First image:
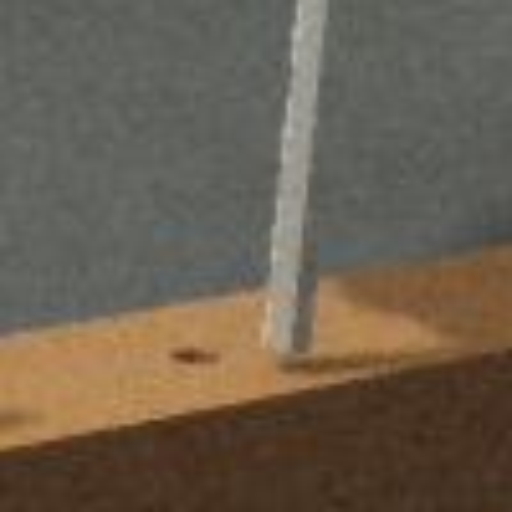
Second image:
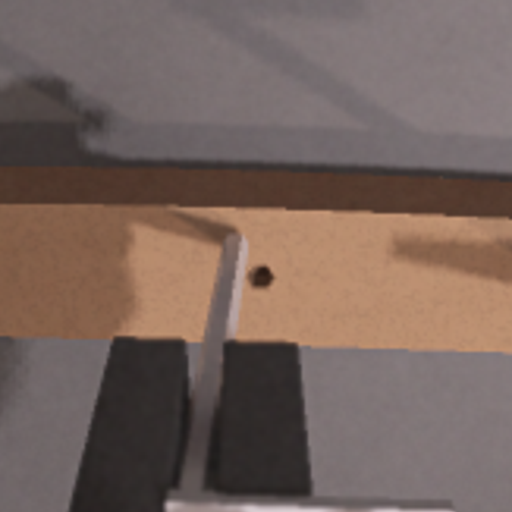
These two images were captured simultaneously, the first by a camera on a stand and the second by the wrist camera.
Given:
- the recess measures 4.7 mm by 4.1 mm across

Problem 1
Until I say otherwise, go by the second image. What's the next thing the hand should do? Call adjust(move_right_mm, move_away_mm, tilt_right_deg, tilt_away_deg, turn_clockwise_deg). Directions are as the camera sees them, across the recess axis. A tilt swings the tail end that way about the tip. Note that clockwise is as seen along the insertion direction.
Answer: adjust(4.5, 6.7, 1, 3, 0)

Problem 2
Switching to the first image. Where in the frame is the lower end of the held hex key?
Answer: (286, 348)

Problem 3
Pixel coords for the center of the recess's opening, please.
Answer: (198, 354)

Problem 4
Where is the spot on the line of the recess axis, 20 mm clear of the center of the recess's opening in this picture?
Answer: (210, 134)

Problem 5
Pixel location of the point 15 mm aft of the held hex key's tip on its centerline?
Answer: (303, 184)

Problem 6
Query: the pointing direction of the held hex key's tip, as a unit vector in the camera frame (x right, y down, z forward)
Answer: [-0.14, 0.97, 0.21]

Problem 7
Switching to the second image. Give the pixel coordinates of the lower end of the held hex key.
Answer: (235, 243)

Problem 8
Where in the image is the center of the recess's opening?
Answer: (259, 277)

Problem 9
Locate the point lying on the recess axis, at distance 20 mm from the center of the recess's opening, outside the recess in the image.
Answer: (255, 334)

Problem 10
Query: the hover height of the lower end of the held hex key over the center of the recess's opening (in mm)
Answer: 2 mm

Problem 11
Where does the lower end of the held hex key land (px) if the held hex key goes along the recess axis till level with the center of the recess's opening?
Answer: (236, 239)

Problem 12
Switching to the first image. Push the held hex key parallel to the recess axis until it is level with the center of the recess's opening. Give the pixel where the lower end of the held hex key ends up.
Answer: (285, 368)

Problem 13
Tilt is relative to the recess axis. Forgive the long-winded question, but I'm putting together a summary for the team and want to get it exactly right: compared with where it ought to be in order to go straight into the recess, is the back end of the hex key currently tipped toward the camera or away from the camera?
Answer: Toward

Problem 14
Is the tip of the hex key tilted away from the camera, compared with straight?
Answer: Yes
